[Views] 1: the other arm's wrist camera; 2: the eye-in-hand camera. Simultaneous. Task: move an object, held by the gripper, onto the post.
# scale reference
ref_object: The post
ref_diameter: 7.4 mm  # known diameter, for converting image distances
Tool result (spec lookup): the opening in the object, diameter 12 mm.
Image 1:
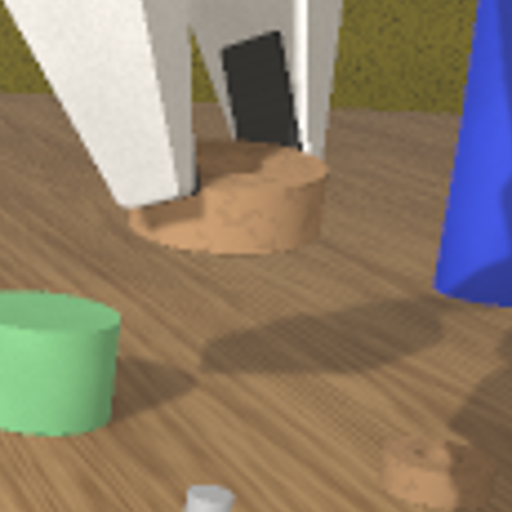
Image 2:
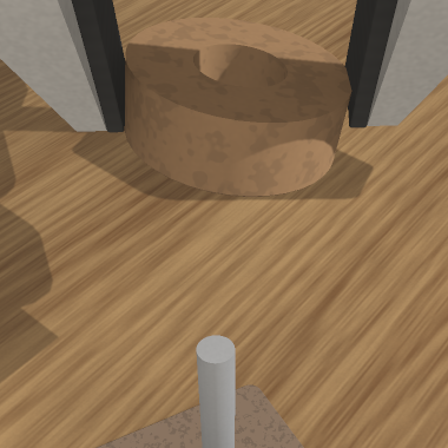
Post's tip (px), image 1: [210, 493]
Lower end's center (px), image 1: [223, 225]
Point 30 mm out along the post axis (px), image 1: [235, 316]
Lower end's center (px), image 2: [230, 137]
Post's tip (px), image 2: [215, 349]
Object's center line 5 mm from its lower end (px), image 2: [235, 101]
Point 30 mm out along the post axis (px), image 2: [211, 214]
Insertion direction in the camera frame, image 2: [0.00, 0.63, 0.78]
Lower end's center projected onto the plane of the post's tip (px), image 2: [231, 359]
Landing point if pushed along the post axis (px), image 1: [187, 493]
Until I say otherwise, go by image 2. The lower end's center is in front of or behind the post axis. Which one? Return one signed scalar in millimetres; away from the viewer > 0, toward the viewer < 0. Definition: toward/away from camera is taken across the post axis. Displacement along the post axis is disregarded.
-3
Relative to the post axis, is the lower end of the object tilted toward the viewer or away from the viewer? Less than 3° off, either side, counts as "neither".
neither
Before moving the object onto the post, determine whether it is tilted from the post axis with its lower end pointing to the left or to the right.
Left
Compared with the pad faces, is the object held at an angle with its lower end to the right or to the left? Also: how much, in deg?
8° left
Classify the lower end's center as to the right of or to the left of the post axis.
Right
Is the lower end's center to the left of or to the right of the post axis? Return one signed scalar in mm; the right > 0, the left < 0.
3
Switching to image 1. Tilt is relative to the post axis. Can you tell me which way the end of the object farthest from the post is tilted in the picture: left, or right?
Left
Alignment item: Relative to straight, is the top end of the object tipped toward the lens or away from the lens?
The top end is tipped 7° toward the lens.
